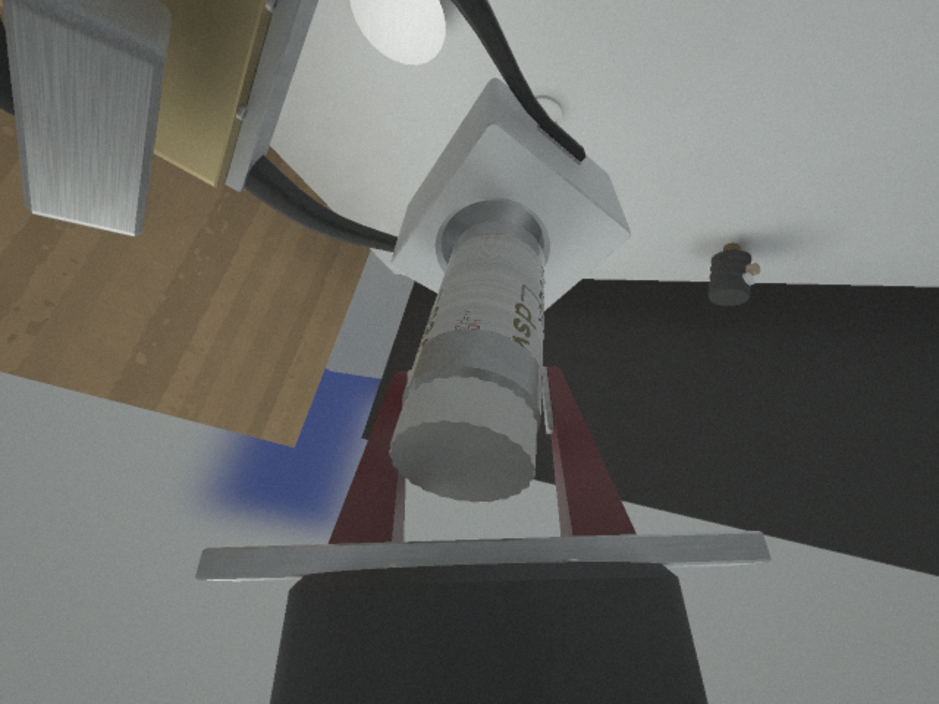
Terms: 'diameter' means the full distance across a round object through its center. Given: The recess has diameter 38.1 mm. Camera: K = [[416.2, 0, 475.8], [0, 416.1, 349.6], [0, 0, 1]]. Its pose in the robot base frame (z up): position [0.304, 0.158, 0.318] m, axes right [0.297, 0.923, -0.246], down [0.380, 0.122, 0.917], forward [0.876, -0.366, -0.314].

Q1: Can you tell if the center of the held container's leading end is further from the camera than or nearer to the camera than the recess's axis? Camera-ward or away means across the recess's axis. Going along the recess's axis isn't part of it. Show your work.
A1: Leading end at (498, 261), recess at (492, 251)
Gap along the axis ≈ 2.2 mm
Pushed straight in, it lands at (498, 258)
Its miss has a component of 7.1 px further from the camera
Scale that way ≈ 2.27 px/mm
Offset = 7.1 / 2.27 = 3.1 mm
So: Further
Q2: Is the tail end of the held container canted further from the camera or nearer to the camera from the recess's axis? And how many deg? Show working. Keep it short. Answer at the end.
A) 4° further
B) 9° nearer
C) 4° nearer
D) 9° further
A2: If it were straight, the held container would be seen about 36° from end-on
It's seen about 32° from end-on
Its tail end leans 36 - 32 = 4° nearer to the camera, so its leading end points further from the camera
So: C
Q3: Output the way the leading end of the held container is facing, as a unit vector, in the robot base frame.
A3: [0.41, -0.22, -0.88]
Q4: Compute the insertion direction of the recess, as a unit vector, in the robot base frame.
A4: [0.32, -0.30, -0.90]
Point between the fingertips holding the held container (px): (477, 371)
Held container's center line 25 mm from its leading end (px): (490, 302)
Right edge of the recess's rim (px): (544, 251)
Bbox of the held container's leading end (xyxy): [457, 223, 539, 295]
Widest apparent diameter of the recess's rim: 103 px
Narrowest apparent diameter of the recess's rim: 88 px
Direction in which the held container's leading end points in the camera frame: [0.13, -0.68, 0.72]
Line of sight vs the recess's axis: 34°
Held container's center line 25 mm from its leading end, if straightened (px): (497, 307)
